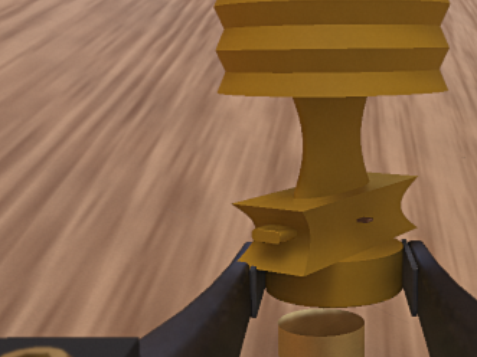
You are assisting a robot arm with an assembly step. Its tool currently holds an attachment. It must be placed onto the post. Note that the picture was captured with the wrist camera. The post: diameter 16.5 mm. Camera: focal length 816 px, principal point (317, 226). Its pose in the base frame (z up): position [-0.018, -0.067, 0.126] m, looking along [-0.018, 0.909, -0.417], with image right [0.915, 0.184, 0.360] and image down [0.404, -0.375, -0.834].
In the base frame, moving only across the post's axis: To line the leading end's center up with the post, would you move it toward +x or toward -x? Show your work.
Move to the right ≈ -2.5 mm, along [0.91, 0.18, 0.37]
Move away from the viewer ≈ -1.5 mm, along [-0.09, 0.97, -0.23]
x: -2.5 × 0.91 + -1.5 × -0.09 = -2.1 mm
=> -x

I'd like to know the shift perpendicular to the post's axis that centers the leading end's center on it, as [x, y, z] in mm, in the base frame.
[-2.1, -1.9, -0.6]

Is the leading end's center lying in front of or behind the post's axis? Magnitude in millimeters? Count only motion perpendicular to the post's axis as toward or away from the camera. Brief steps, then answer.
Leading end at (334, 287), post at (321, 321)
Gap along the axis ≈ 6.3 mm
Pushed straight on, it lands at (334, 319)
Its miss has a component of 2.5 px away from the viewer
Scale that way ≈ 1.69 px/mm
Offset = 2.5 / 1.69 = 1.5 mm
=> 1.5 mm behind

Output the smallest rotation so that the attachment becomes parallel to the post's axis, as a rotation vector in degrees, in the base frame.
[0, 0, 0]

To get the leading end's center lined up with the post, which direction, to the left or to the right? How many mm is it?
2.5 mm left

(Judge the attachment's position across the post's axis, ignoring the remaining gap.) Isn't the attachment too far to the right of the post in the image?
Yes

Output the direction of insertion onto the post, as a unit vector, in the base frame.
[0.40, -0.17, -0.90]
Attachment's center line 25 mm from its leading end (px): (332, 156)
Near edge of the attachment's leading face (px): (334, 308)
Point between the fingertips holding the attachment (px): (333, 260)
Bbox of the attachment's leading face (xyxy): [265, 269, 402, 308]
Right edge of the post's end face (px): (364, 321)
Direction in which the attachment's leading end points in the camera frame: [0.01, 0.98, 0.21]
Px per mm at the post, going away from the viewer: 1.7
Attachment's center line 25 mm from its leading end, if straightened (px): (332, 156)
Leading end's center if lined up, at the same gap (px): (320, 289)
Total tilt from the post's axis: 0°
